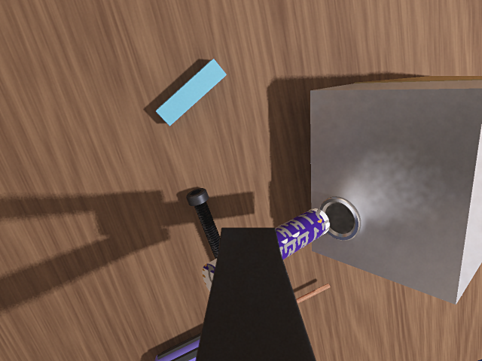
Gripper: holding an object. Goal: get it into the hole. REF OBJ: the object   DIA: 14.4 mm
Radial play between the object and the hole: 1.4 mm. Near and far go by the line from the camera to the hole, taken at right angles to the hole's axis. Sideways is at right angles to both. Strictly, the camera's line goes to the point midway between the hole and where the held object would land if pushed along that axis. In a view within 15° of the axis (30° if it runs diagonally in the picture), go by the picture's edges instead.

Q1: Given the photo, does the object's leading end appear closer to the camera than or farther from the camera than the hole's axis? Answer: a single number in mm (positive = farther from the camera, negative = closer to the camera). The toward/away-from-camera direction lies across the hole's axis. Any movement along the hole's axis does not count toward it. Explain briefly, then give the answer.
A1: Tip at (317, 221), hole at (337, 219)
Gap along the axis ≈ 8.0 mm
Pushed straight in, it lands at (325, 216)
Its miss has a component of 8.1 px farther from the camera
Scale that way ≈ 1.49 px/mm
Offset = 8.1 / 1.49 = 5.4 mm
Answer: 5.4
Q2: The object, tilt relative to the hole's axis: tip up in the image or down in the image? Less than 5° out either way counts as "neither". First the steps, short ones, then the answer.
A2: Tip at (317, 221)
20 mm back along its center line: (294, 234)
If it were straight, that would be at (294, 235)
The difference has a component of 0.5 px up in the image
At about 2.11 px/mm, that's 0.5 / 2.11 = 0.2 mm
Its back end leans asin(0.2 / 20) = 1° that way, so its tip points down in the image
Answer: neither
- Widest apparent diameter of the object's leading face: 28 px
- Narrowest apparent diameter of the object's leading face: 21 px
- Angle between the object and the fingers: 46°
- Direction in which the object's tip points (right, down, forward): [0.72, -0.25, 0.65]
